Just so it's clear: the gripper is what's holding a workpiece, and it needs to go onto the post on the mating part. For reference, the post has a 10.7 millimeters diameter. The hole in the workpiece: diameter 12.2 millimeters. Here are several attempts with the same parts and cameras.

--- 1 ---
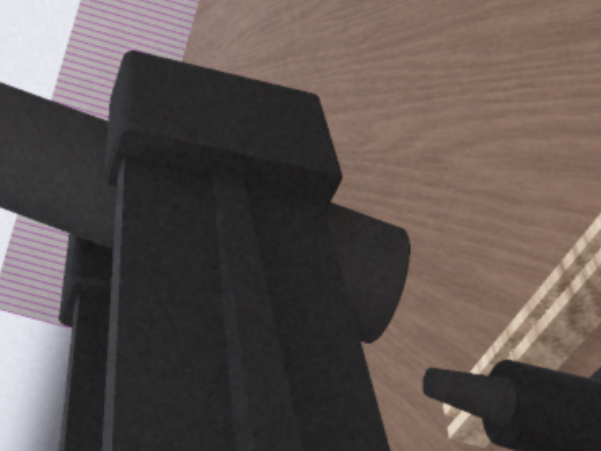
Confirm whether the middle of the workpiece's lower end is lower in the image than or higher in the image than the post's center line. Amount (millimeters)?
9.7 mm higher
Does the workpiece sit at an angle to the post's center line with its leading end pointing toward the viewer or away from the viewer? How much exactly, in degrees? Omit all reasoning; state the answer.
6° toward
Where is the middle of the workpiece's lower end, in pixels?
(385, 285)
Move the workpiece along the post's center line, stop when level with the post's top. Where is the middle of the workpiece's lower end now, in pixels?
(404, 290)
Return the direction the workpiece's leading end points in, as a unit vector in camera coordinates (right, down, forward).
[0.94, 0.34, -0.04]

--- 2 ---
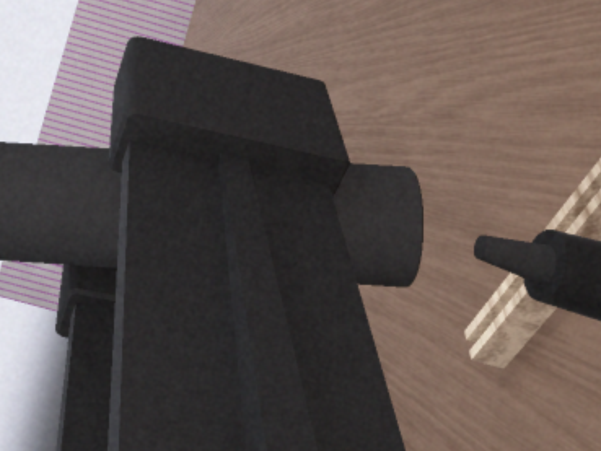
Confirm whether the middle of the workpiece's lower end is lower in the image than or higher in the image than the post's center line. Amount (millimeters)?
0.0 mm
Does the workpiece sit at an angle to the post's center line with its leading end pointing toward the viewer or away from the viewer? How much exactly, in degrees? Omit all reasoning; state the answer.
8° toward
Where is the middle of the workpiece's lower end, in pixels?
(407, 226)
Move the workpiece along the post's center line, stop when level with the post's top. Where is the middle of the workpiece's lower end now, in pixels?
(480, 246)
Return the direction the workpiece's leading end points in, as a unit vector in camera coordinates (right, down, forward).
[1.00, 0.06, -0.04]

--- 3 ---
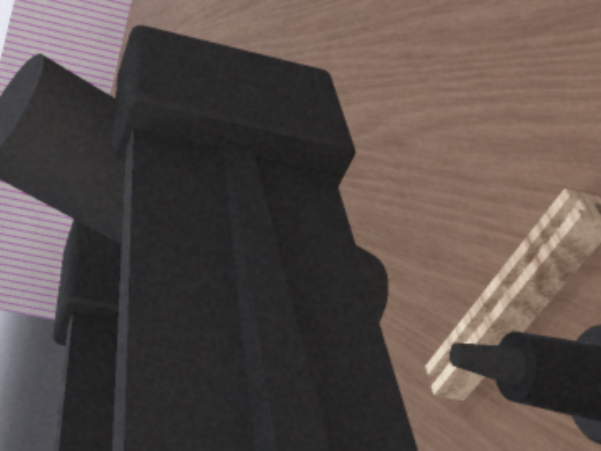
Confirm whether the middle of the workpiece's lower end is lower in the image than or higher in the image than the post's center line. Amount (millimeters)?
4.1 mm higher
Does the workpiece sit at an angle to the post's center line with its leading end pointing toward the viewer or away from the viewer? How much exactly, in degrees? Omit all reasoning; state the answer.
16° away
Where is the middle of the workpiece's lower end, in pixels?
(348, 303)
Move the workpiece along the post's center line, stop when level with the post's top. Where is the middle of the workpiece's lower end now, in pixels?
(438, 321)
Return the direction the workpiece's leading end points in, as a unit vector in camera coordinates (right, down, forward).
[0.79, 0.50, 0.35]

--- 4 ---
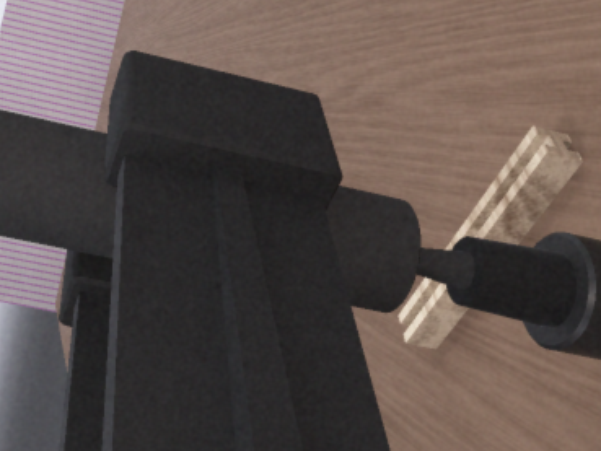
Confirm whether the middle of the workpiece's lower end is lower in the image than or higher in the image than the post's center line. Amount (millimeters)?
0.0 mm
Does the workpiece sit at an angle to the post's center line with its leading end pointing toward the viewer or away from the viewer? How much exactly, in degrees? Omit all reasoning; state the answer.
0°
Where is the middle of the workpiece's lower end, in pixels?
(393, 255)
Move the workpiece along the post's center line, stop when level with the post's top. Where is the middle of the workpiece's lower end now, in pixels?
(404, 257)
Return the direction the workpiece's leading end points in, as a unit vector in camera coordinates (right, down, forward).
[0.96, 0.23, 0.15]

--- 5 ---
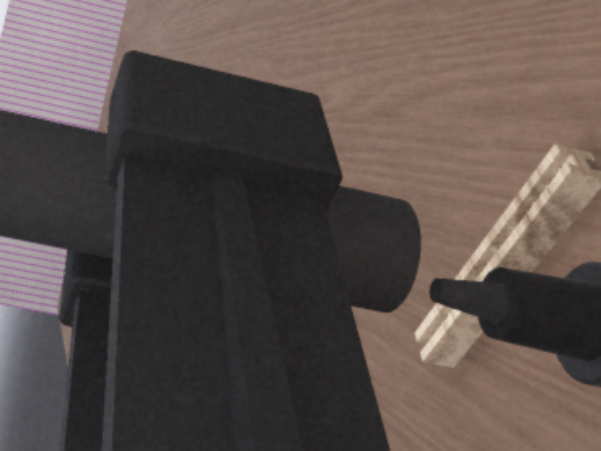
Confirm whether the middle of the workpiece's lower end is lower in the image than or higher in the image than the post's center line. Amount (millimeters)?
3.3 mm higher
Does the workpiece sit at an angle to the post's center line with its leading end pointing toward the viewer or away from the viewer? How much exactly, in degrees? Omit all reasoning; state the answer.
0°
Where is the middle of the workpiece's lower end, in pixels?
(393, 255)
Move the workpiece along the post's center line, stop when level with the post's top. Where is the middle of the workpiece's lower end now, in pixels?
(427, 262)
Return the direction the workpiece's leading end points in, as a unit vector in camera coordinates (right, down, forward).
[0.96, 0.23, 0.15]

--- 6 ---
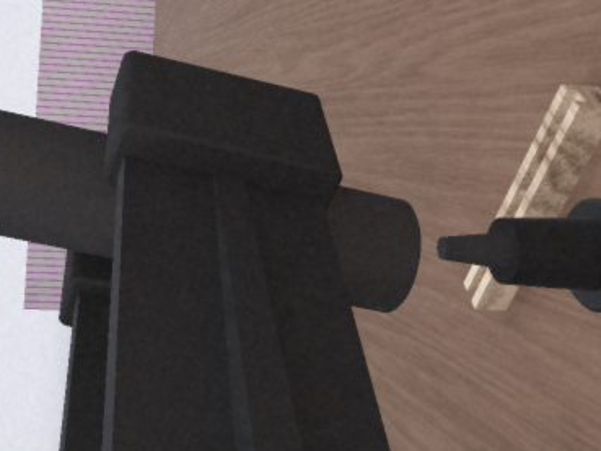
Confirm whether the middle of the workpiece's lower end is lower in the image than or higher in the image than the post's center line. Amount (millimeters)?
1.3 mm lower
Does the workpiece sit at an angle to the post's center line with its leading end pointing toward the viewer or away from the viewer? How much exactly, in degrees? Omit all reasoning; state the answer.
5° away
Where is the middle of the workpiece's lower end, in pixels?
(393, 255)
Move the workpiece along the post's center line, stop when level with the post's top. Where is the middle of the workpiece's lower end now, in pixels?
(458, 258)
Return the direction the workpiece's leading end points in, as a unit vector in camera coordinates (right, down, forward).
[0.96, 0.23, 0.15]

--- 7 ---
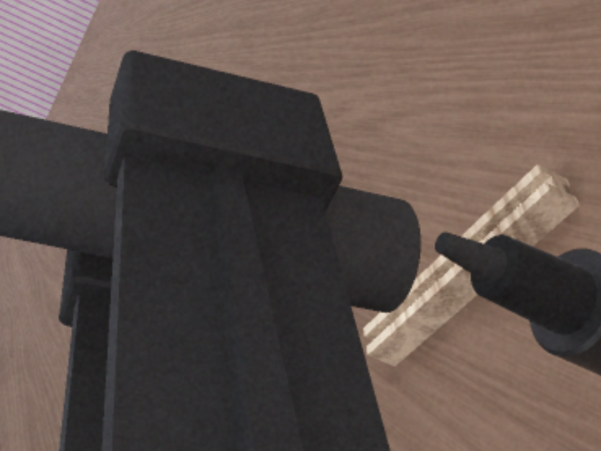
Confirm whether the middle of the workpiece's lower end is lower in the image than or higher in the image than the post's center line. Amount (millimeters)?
4.5 mm lower
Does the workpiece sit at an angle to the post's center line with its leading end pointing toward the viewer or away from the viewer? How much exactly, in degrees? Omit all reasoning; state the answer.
4° toward
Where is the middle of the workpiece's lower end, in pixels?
(393, 255)
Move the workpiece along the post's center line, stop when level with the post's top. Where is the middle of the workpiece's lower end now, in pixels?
(439, 276)
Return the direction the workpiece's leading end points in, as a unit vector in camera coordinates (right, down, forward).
[0.96, 0.23, 0.15]

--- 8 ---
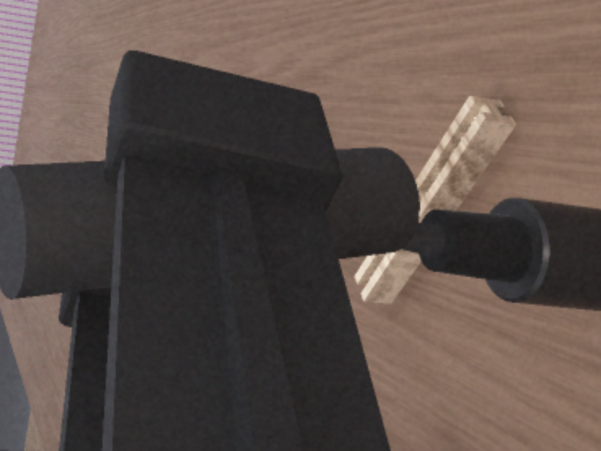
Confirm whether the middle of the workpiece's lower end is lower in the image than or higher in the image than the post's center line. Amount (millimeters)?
5.1 mm higher
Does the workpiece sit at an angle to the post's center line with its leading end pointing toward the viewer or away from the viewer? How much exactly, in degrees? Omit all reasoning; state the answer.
11° away
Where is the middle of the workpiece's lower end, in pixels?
(383, 199)
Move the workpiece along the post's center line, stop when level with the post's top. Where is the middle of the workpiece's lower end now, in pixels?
(399, 201)
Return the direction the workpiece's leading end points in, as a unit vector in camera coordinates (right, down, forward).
[0.89, 0.00, 0.45]
